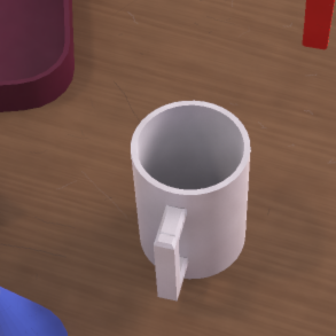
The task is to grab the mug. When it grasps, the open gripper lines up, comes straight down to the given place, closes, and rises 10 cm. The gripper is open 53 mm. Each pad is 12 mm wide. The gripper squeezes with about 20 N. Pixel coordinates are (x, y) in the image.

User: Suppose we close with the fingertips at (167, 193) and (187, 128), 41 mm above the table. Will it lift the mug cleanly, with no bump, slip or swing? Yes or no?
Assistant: Yes
